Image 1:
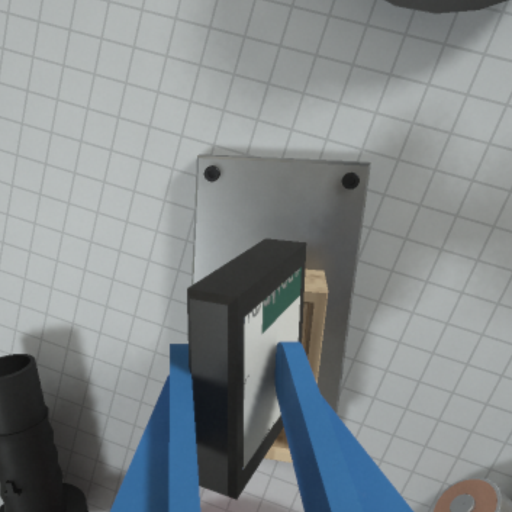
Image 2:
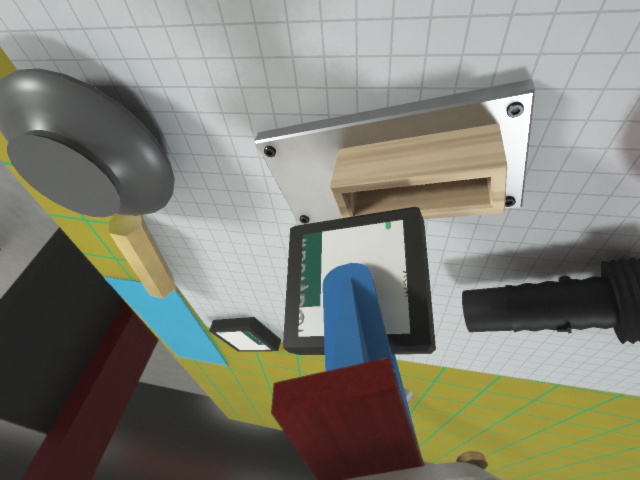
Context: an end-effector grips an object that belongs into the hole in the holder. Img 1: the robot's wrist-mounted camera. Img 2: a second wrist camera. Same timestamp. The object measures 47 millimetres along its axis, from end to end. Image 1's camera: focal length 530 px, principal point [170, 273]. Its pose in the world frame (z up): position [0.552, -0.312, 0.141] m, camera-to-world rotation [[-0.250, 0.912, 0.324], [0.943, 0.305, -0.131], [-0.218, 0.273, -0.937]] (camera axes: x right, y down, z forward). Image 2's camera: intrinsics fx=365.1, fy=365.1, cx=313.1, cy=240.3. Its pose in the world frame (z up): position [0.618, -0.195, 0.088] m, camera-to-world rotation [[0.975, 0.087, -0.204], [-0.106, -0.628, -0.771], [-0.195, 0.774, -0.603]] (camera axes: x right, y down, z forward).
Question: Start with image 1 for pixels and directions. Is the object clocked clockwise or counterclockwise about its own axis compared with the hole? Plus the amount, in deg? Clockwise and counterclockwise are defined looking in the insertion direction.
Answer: counterclockwise, 3°

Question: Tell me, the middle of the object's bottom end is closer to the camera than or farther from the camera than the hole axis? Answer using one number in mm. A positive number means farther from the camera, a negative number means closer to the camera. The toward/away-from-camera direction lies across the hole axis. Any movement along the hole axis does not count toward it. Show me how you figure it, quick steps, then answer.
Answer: Image 1: leading end at [284, 321], hole at [281, 379]
Image 2: leading end at [354, 221], hole at [414, 200]
Let g be the gap along the axis, d the offset away from image 1's camera, and s the offset to the right in image 1
s ≈ 0.2 mm
In image 1 it looks -16.0 mm out along the axis: 0.45 g + 0.89 d = -16.0
In image 2 it looks 8.0 mm out along the axis: 0.7 g - 0.14 d - 0.7 s = 8.0
Solving: g = 7.3 mm, d = -21.7 mm
Answer: -21.7

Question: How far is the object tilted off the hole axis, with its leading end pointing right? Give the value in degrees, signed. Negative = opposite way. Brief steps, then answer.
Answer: Leading end at [284, 321]
30 mm back along its center line: [242, 367]
If it were straight, that would be at [282, 368]
The difference has a component of 40.5 px left
At about 4.34 px/mm, that's 40.5 / 4.34 = 9.3 mm
Its rear end leans asin(9.3 / 30) = 18° that way, so its leading end points right
Answer: 18

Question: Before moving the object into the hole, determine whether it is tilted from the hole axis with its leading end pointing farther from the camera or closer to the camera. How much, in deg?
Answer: closer, 3°

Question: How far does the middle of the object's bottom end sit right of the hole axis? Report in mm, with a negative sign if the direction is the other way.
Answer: 0.2

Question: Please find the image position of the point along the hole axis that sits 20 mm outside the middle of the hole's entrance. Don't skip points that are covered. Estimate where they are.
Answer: [279, 412]

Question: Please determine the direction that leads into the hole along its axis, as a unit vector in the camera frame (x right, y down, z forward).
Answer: [0.22, -0.27, 0.94]

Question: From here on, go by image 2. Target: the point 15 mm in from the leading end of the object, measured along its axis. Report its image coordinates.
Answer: [355, 259]

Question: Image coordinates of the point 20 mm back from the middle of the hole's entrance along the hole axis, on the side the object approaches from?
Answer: [413, 243]

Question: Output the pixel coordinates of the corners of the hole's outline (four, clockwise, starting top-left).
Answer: [344, 194], [491, 178], [490, 206], [352, 217]

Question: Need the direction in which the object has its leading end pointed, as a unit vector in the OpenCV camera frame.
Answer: [0.03, -0.93, 0.38]

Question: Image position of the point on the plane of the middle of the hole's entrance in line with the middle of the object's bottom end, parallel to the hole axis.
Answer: [357, 207]

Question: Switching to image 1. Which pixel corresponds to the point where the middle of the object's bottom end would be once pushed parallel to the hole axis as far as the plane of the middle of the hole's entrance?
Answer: [284, 312]
